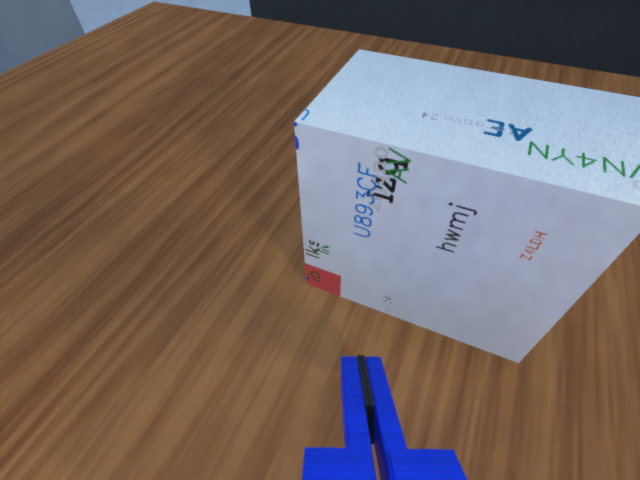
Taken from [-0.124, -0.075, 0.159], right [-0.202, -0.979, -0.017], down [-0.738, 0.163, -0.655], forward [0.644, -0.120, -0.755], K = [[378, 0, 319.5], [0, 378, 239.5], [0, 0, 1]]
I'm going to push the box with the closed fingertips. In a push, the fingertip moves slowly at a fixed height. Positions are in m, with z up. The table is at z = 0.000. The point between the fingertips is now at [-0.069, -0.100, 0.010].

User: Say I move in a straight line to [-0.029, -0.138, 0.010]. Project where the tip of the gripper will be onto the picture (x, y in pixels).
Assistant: [413, 275]

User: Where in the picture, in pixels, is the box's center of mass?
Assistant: [440, 209]

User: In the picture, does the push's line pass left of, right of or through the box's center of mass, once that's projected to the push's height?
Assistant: Through it

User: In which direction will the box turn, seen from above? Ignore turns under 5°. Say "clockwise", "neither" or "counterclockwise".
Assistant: neither

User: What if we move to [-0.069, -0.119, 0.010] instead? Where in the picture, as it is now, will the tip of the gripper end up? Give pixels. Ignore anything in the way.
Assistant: [404, 361]
